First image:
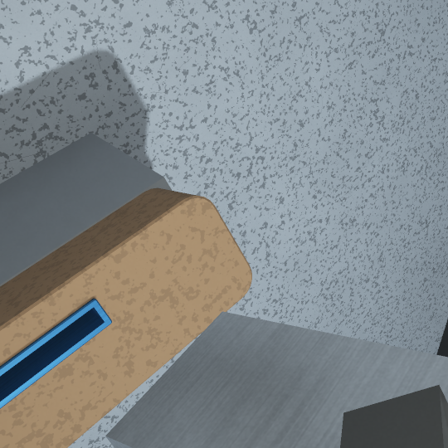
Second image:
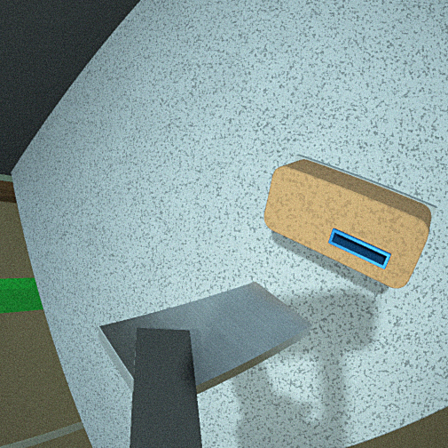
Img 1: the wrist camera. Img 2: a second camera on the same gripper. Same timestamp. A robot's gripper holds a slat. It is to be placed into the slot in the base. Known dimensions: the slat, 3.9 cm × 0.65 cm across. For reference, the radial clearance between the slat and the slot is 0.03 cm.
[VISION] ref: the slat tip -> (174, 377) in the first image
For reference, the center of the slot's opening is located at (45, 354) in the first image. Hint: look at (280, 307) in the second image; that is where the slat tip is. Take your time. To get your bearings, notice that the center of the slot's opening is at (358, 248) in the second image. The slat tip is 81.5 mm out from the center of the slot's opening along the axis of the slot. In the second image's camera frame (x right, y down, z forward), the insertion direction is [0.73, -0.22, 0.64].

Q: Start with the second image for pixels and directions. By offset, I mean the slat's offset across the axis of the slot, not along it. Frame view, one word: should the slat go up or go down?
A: up
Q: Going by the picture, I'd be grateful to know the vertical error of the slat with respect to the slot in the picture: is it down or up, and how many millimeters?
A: Down, 7 mm
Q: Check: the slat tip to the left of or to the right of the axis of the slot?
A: left
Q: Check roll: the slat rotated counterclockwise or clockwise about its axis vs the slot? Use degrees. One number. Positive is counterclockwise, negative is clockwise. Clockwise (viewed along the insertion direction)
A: 0
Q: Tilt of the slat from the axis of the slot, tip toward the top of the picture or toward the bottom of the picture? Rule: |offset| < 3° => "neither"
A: down
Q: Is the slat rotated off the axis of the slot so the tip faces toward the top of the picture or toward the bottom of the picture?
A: down
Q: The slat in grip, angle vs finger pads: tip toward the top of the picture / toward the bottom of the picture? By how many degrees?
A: 5° down
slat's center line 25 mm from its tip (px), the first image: (244, 398)
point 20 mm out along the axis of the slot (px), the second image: (350, 260)
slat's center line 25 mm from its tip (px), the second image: (246, 322)
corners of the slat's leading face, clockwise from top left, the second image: (255, 281), (313, 324), (307, 335), (252, 291)
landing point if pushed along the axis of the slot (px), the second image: (335, 250)
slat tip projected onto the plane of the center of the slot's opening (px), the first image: (72, 306)
